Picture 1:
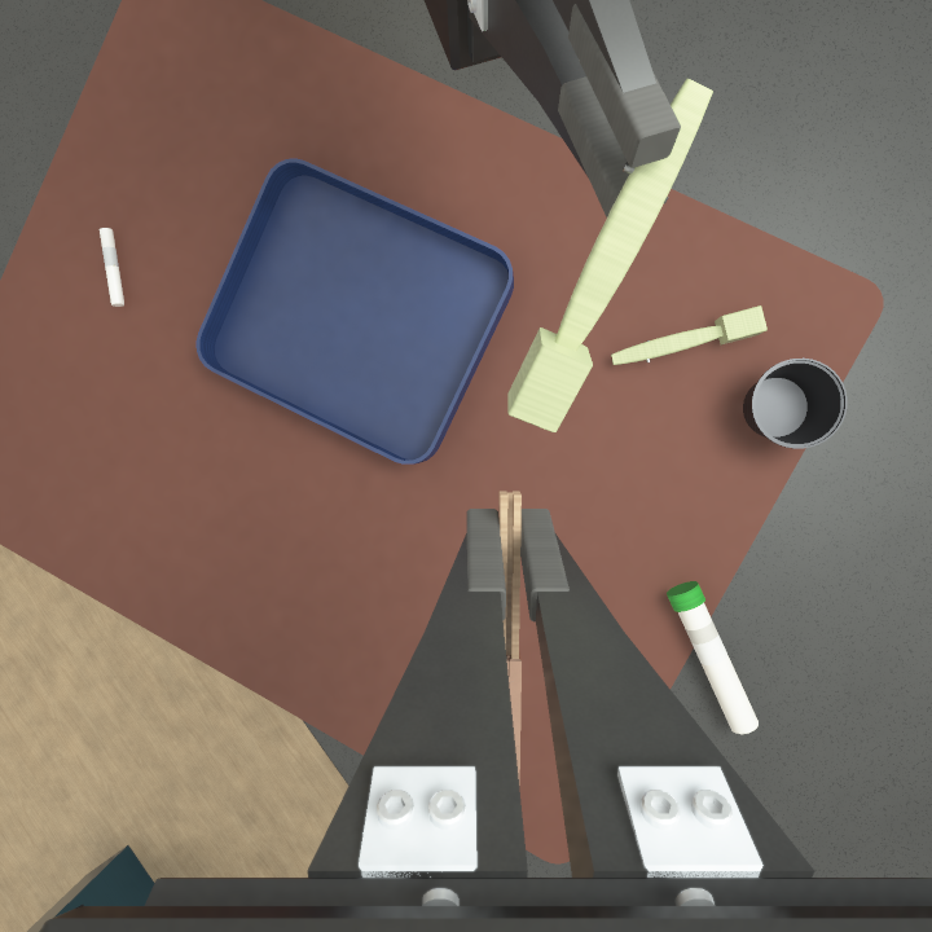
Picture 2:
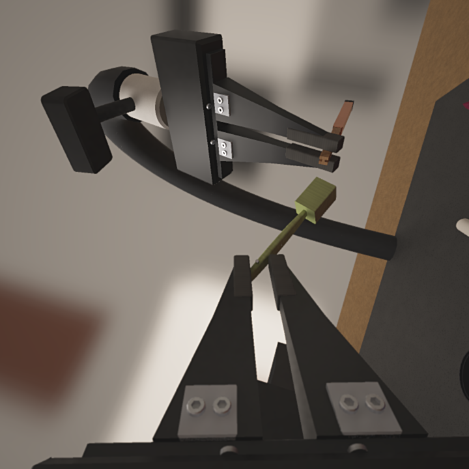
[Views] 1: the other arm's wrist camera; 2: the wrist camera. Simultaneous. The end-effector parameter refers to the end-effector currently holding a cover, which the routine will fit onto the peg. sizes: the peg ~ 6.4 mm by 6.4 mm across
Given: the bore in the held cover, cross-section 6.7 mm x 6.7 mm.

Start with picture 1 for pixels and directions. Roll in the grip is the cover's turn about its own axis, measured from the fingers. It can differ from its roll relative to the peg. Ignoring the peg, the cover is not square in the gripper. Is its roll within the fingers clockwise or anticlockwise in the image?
Anticlockwise

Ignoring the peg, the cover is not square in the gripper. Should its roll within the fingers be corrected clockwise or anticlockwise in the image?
Clockwise

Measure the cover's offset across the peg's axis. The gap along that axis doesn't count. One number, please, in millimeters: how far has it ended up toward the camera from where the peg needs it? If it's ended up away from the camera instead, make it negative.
-8.8 mm

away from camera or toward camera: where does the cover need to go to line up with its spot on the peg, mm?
toward camera, 8.8 mm

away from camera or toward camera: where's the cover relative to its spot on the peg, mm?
away from camera, 8.8 mm

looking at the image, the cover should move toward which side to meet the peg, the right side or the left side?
the left side

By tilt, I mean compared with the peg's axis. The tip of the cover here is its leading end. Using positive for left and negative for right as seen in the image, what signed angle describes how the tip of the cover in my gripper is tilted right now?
24°

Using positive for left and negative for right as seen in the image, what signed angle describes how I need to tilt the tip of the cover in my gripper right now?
-24°

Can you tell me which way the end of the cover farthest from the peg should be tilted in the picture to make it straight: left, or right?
Left

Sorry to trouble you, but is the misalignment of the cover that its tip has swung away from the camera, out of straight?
Yes
